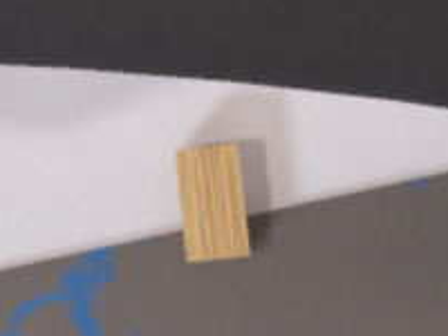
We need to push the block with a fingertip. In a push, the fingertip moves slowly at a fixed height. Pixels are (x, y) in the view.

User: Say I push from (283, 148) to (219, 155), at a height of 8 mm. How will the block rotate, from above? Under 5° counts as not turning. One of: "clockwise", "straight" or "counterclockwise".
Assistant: counterclockwise
